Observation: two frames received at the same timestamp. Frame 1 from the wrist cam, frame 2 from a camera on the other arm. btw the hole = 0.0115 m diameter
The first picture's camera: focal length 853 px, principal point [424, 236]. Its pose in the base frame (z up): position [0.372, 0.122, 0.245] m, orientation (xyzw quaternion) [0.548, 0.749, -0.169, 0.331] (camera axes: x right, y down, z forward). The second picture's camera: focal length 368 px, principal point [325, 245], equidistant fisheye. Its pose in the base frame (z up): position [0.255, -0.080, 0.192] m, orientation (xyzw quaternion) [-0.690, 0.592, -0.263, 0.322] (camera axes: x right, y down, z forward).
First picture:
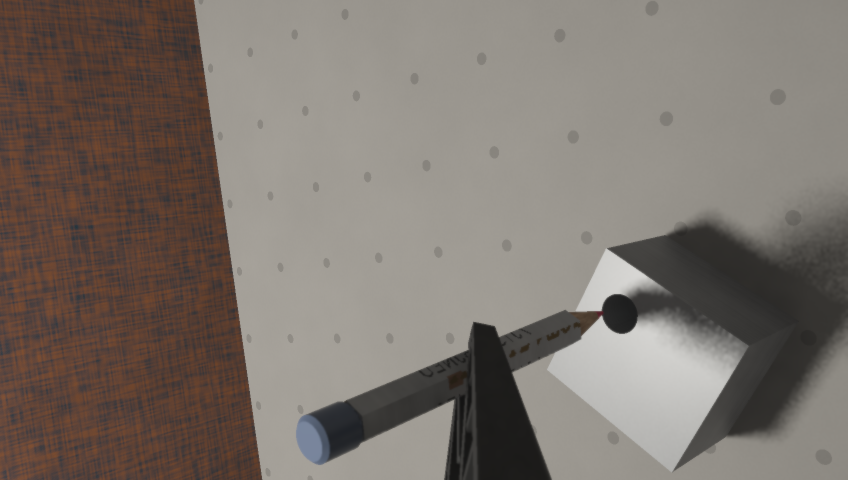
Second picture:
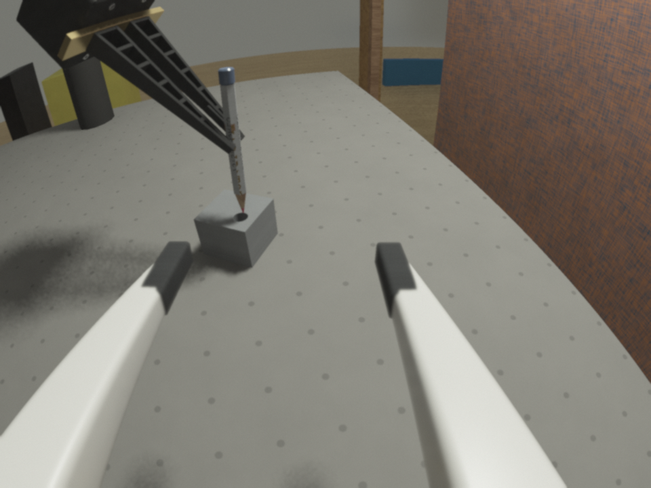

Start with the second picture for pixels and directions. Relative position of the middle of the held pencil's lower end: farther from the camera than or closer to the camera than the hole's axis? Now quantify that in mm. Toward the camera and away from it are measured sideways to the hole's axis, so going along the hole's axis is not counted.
Closer, 1 mm
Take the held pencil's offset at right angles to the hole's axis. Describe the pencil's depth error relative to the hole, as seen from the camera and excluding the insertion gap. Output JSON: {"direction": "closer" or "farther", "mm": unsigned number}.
{"direction": "closer", "mm": 1}
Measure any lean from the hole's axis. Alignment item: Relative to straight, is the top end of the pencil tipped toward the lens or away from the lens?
The top end is tipped 3.8° away from the lens.
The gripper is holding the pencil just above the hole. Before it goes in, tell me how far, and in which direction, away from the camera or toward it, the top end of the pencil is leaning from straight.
3.8 degrees, away from the camera
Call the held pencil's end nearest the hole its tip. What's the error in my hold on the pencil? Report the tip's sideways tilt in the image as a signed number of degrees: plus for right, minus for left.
-1.9°
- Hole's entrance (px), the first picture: [619, 313]
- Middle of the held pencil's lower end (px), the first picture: [602, 312]
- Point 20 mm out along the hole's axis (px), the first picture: [580, 327]
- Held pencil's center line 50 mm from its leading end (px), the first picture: [487, 362]
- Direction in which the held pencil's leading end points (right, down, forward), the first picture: [0.69, -0.18, 0.70]
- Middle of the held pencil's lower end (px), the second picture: [243, 212]
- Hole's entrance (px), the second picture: [240, 217]
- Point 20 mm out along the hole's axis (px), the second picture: [236, 194]
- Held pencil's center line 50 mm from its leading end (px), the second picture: [234, 148]
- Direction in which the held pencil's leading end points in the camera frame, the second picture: [0.01, 0.80, 0.60]
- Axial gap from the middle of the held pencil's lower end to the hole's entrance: 5 mm
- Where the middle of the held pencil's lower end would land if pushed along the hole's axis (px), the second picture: [244, 217]
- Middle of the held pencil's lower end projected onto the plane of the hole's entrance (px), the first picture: [610, 309]
